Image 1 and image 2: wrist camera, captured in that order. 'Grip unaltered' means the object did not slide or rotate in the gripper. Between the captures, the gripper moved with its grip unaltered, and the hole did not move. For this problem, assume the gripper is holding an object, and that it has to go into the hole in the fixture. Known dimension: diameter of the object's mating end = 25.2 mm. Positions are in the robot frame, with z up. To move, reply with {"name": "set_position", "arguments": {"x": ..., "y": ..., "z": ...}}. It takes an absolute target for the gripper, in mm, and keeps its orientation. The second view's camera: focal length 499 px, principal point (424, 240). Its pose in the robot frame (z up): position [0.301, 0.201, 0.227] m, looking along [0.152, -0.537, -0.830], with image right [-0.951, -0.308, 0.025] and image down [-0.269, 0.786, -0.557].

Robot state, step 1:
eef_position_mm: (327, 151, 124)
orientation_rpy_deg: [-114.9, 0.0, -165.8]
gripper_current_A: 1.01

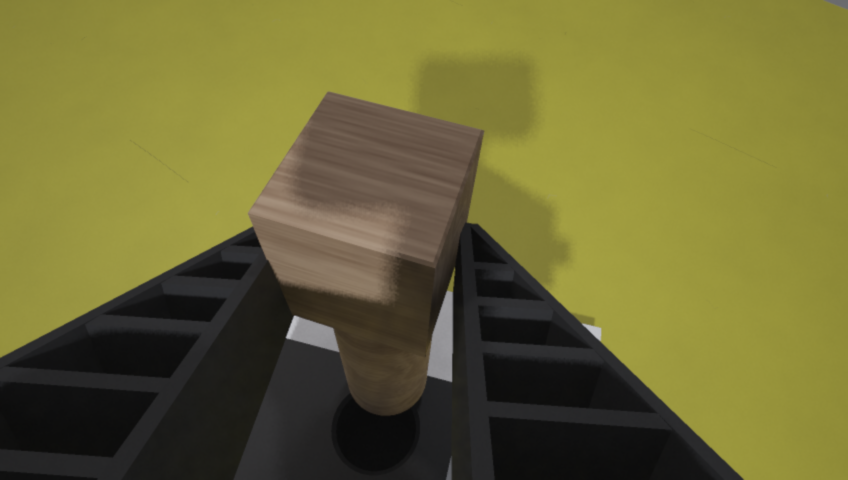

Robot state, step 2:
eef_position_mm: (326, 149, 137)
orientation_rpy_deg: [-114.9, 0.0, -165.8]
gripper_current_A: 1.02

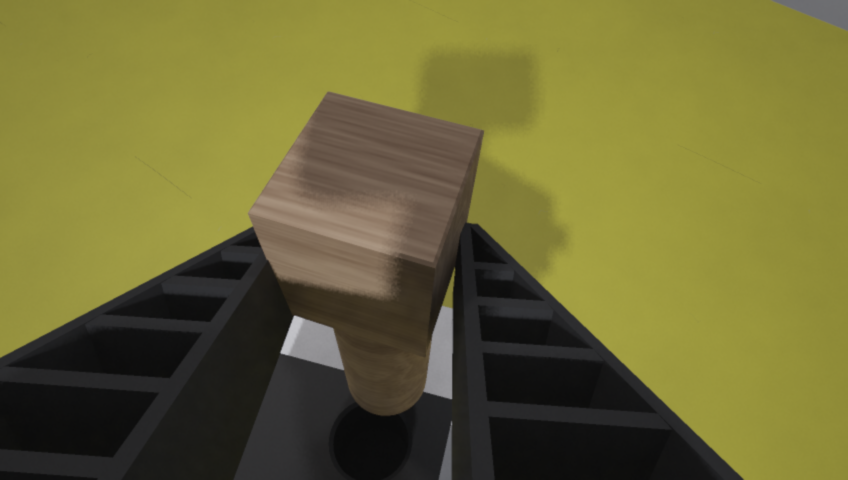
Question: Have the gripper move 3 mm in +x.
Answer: {"name": "set_position", "arguments": {"x": 329, "y": 149, "z": 137}}
